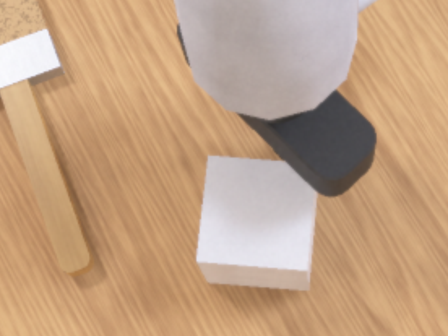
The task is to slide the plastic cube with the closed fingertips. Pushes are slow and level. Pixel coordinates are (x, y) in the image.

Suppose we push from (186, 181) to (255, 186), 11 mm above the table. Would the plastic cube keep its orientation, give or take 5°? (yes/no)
no
